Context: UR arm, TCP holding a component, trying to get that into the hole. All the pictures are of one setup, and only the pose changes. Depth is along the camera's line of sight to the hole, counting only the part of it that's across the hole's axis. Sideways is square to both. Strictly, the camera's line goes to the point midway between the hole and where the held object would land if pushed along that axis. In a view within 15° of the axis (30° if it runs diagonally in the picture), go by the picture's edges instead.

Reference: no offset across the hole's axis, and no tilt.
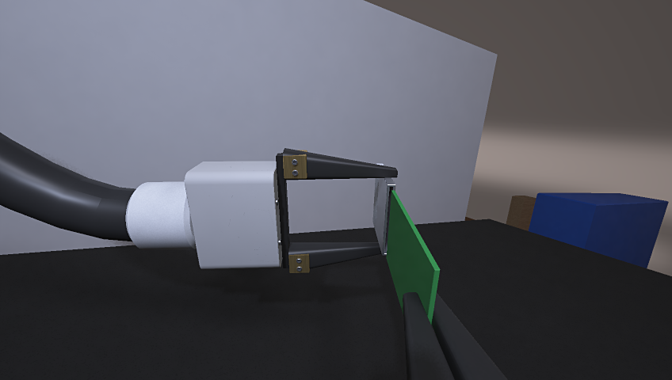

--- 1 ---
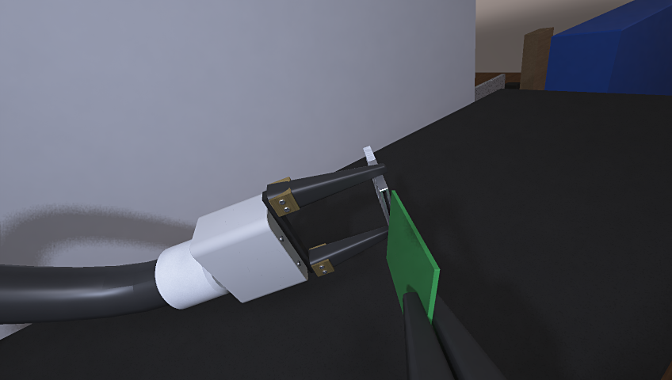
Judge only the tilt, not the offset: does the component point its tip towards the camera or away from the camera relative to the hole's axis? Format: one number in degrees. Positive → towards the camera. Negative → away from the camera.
-20
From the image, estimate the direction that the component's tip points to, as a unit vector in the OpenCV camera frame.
[0.00, -0.34, 0.94]

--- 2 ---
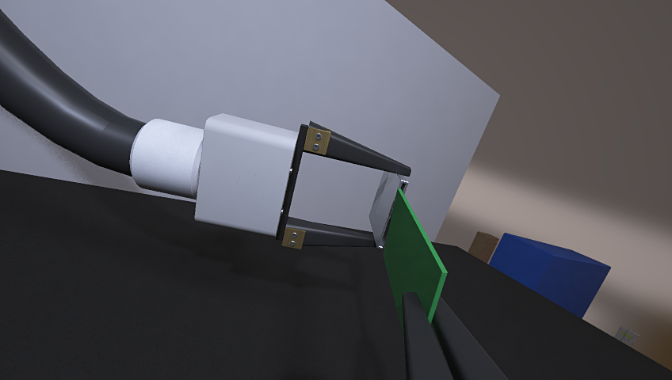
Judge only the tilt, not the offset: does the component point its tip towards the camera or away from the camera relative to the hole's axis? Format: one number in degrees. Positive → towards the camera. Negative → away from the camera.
+1
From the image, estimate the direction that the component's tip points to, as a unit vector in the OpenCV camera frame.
[0.01, -0.37, 0.93]

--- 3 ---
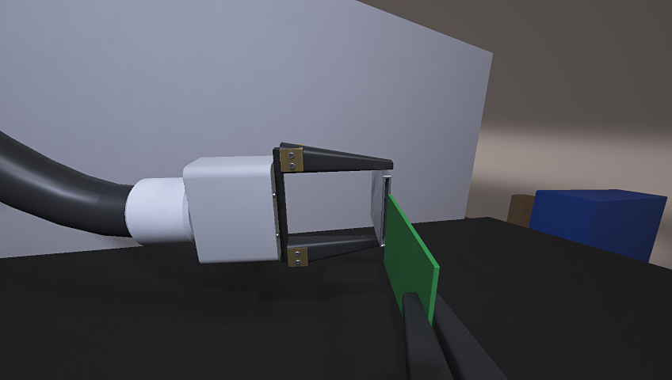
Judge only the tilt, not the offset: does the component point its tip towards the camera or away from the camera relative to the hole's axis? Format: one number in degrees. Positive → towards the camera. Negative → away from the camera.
-1
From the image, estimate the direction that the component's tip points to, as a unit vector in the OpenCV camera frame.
[-0.03, -0.30, 0.95]

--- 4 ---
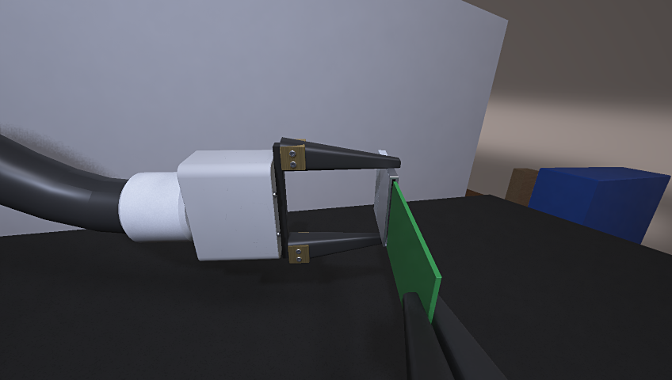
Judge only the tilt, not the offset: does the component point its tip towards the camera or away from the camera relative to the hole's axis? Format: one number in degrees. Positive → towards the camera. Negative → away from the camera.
0
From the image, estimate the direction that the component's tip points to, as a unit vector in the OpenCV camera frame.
[0.00, -0.44, 0.90]
